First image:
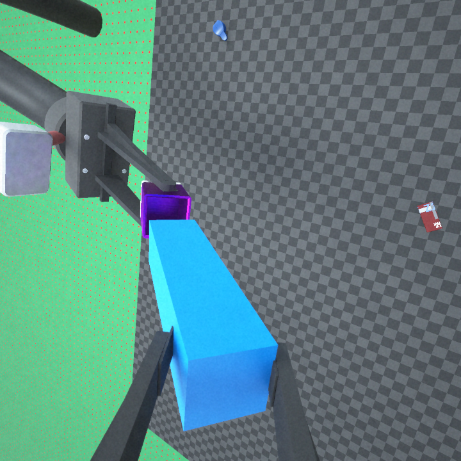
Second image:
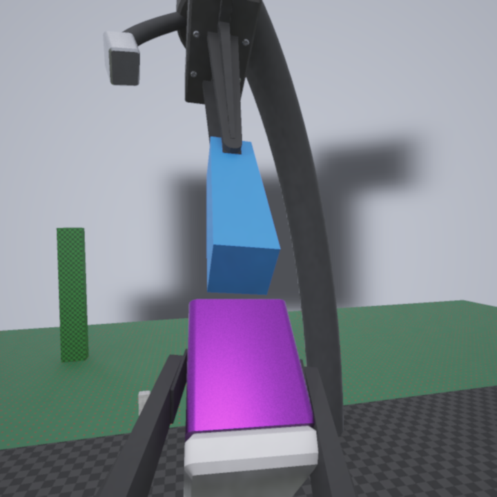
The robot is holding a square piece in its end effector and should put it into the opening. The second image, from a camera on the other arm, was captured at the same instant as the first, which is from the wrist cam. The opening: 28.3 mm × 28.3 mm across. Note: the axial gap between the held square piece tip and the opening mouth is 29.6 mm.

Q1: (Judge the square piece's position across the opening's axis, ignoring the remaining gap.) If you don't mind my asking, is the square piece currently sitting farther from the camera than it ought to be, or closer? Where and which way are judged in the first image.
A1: farther

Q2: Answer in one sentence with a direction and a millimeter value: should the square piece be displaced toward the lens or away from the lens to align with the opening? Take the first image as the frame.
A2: It should be displaced 5.5 mm toward the lens.

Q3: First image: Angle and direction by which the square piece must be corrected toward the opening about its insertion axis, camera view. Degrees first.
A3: 2° clockwise

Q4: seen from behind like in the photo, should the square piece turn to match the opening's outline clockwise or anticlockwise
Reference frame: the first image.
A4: clockwise

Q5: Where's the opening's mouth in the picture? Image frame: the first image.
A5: x=167, y=217

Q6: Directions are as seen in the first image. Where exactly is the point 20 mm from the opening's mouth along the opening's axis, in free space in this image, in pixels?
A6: x=170, y=226

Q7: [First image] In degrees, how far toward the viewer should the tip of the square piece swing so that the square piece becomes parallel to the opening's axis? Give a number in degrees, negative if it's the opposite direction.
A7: -2

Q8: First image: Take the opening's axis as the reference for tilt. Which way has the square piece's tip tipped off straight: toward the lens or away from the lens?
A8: Toward the lens, by 2°.

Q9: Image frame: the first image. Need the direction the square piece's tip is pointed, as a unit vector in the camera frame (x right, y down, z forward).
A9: [-0.32, -0.36, 0.87]

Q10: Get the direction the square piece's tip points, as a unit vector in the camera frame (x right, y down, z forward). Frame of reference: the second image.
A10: [0.10, 0.63, -0.77]

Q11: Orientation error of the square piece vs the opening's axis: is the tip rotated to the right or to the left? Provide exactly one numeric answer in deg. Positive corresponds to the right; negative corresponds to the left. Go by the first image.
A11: -1

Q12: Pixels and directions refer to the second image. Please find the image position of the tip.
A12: x=242, y=271

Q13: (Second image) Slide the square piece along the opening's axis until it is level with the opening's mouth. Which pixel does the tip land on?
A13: x=249, y=328

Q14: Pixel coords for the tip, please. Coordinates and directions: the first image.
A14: x=171, y=240

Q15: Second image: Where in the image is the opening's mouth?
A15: x=234, y=328

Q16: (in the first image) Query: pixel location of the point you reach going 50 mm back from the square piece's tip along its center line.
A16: x=187, y=280

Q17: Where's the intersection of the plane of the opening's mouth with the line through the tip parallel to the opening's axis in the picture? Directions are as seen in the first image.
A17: x=166, y=225

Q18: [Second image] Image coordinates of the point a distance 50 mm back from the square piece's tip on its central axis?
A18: x=234, y=209

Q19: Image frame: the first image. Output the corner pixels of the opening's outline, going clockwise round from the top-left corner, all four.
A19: x=147, y=197, x=188, y=199, x=184, y=236, x=145, y=235
